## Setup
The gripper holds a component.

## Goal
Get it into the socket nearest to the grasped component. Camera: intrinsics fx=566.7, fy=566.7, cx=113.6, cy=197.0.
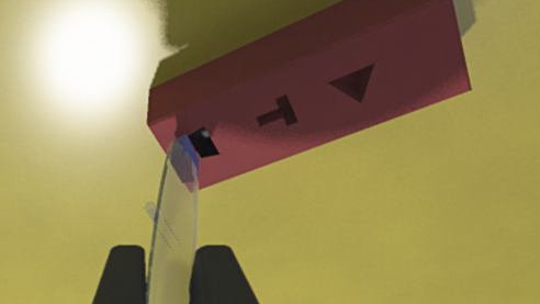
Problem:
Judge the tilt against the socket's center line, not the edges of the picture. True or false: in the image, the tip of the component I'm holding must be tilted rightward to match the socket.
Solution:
False
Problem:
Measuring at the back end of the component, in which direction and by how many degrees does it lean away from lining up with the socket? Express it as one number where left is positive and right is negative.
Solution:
+4°
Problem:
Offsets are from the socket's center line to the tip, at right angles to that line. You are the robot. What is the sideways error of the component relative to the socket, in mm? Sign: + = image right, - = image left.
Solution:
-3.9 mm
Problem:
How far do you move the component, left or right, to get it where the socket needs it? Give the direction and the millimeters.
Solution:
3.9 mm right
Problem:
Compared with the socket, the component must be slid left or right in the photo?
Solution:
Right
